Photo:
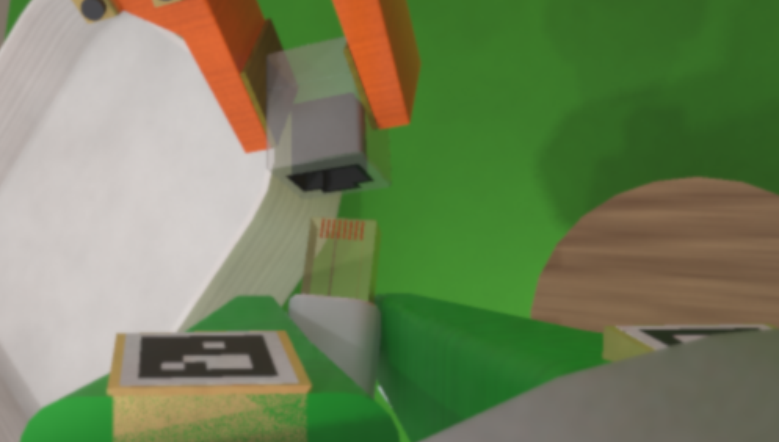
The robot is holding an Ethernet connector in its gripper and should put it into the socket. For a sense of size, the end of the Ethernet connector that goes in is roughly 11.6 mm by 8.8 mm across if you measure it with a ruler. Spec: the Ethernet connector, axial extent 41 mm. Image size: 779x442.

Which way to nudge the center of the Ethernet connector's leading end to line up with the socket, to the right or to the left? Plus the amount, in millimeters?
2.7 mm left
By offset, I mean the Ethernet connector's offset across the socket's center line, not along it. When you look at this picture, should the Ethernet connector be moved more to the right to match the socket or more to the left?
left
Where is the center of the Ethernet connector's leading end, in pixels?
[346, 223]
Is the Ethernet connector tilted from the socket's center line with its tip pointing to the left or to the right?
Right
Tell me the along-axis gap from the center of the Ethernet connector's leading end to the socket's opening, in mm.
9.9
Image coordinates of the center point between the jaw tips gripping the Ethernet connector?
[322, 334]
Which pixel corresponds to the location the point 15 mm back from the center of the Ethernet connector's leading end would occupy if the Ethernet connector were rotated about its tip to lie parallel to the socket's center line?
[349, 305]
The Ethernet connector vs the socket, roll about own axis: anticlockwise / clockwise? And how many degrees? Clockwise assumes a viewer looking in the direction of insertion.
10.5° clockwise
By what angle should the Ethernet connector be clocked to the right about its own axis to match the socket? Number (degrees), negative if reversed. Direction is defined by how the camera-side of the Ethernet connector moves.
-10.5
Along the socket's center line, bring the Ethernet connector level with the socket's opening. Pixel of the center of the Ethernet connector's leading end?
[344, 172]
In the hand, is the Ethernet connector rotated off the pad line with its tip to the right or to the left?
Right
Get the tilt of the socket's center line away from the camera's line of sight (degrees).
68.2
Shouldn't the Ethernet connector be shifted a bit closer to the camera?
No
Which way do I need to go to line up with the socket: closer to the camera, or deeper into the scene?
Deeper into the scene.
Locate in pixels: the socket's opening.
[330, 178]
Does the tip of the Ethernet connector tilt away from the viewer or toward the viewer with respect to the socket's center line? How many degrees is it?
0.8° toward
